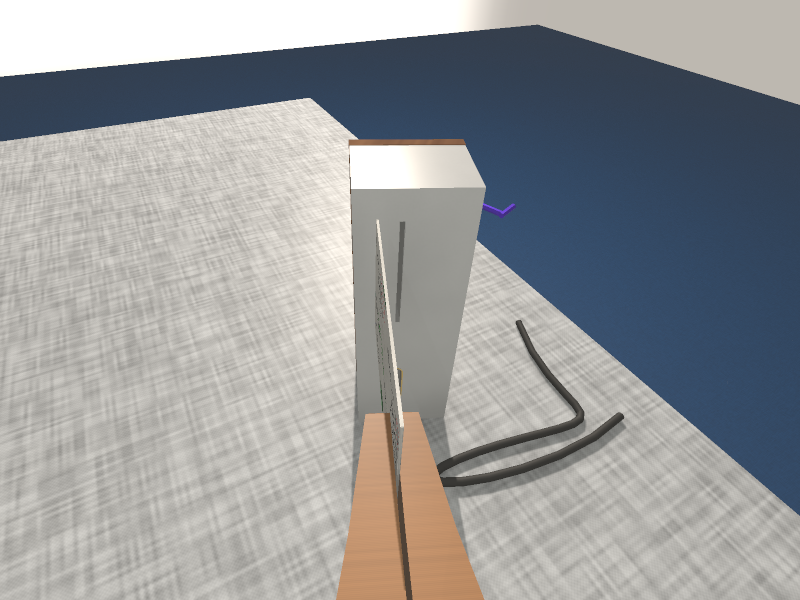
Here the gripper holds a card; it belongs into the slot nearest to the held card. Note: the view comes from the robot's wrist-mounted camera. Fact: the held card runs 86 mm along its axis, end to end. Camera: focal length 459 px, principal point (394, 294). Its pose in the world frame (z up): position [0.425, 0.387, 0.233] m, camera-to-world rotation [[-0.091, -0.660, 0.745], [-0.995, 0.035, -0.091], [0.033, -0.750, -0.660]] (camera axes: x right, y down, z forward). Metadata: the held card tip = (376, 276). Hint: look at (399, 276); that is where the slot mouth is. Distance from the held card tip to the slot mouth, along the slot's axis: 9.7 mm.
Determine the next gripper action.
Shift the card 0.0096 m right and 0.0096 m to the far side. Then slide it straight in.
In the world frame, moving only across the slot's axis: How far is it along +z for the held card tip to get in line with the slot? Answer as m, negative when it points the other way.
-0.0083
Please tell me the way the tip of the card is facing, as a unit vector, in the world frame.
[1.00, 0.00, 0.00]
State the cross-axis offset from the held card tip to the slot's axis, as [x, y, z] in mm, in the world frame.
[0.0, -10.7, -8.3]
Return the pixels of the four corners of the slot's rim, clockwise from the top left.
(400, 223), (405, 222), (399, 321), (395, 321)
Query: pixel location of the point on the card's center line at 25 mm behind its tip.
(380, 320)
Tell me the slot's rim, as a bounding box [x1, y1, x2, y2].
[395, 222, 405, 321]
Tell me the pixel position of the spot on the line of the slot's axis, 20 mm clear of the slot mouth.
(404, 308)
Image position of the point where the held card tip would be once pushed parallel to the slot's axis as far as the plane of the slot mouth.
(375, 262)
